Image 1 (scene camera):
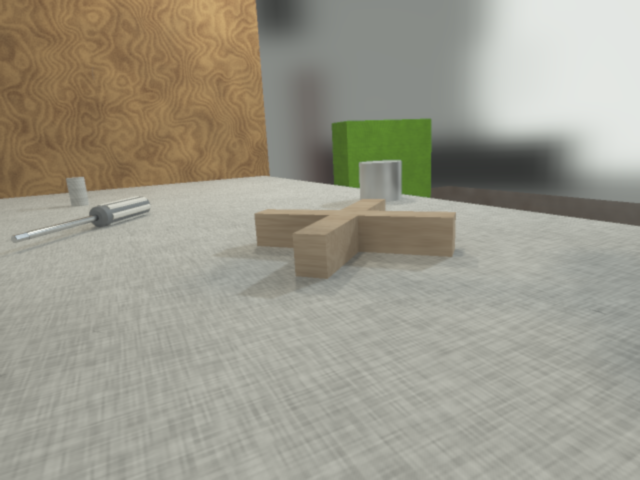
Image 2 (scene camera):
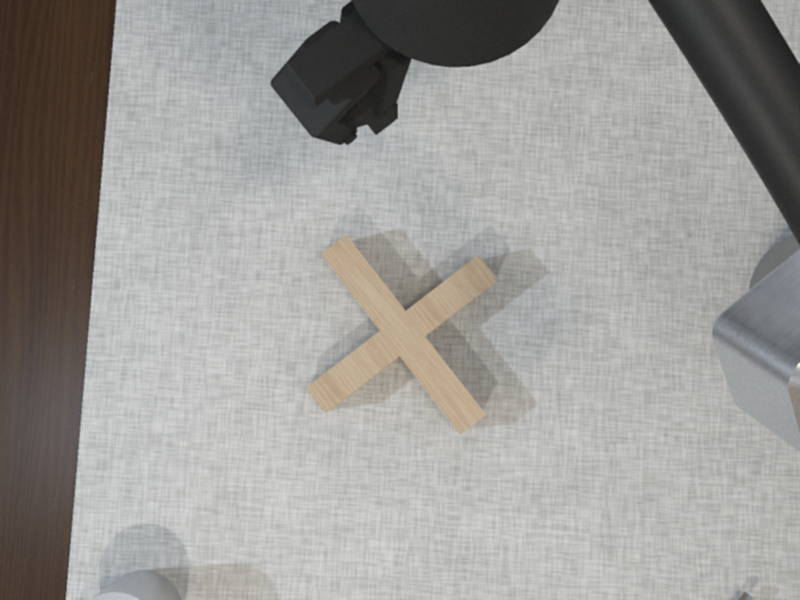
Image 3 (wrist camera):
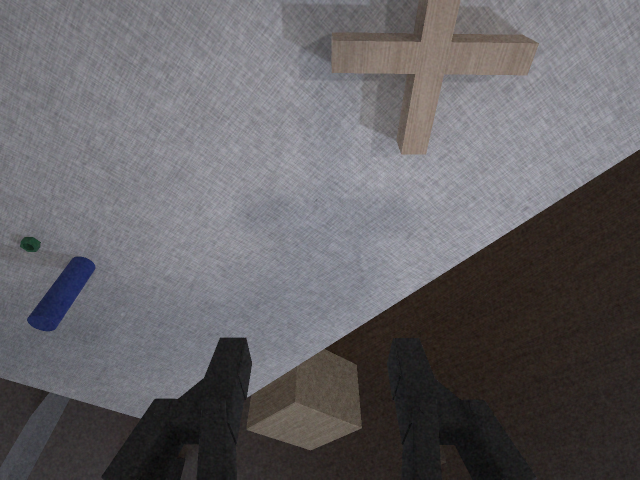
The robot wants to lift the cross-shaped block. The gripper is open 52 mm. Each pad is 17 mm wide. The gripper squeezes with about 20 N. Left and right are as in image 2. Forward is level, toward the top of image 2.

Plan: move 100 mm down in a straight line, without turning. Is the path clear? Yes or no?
Yes
